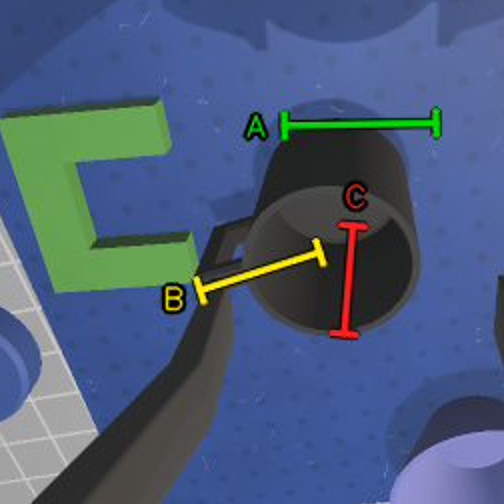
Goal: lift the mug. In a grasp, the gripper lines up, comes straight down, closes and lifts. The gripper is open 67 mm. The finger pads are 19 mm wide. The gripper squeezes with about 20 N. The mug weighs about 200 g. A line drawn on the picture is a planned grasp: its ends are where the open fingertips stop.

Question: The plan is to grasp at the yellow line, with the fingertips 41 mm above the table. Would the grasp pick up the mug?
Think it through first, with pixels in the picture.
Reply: Open fingertips: (200, 290) and (319, 252)
Way in: clear.
The fingers overlap it by 38 mm from their tips.
Width at the pads: 6 mm
Once gripped, the pads press on it head-on.
Weight: about 200 g
Center of mass: (323, 217), 31 mm horizontally from the middle of where it's gripped
The pads can hold that.
Answer: Yes
